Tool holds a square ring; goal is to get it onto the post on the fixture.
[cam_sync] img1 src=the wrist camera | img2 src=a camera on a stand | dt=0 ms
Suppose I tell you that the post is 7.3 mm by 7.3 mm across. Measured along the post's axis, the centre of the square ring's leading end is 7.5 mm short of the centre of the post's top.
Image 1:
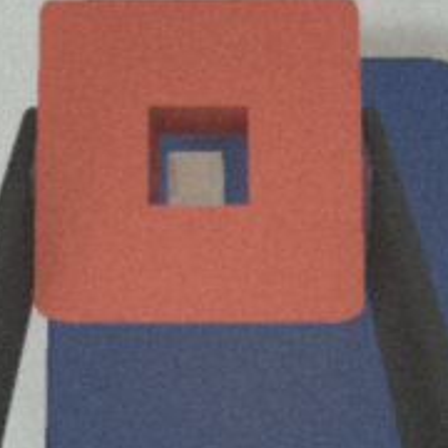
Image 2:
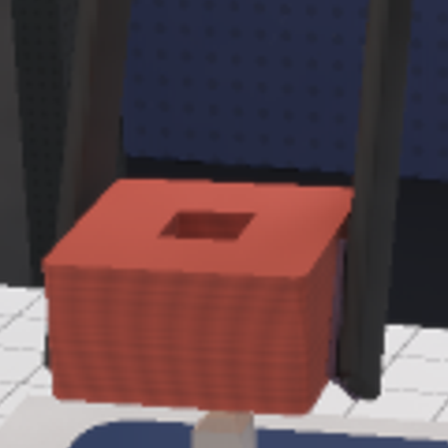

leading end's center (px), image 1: [203, 179]
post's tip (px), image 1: [194, 177]
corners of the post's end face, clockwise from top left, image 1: [178, 162], [209, 161], [209, 192], [178, 192]
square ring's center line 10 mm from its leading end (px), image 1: [201, 167]
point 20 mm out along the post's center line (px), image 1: [187, 154]
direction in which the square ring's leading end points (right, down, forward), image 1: [0.03, 0.13, 0.99]
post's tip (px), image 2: [222, 412]
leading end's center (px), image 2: [212, 359]
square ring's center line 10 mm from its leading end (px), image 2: [209, 292]
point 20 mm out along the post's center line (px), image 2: [216, 279]
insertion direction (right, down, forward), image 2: [0.05, 0.90, 0.44]
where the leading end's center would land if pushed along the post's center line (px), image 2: [214, 408]
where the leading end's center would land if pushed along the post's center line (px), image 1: [205, 187]
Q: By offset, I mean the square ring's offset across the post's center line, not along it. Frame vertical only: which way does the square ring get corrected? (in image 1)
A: Toward the top
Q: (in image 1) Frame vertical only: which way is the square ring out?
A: Toward the bottom
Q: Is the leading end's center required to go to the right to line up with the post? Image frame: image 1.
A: no
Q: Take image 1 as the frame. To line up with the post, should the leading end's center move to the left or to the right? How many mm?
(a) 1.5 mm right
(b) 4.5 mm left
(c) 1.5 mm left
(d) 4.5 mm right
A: c
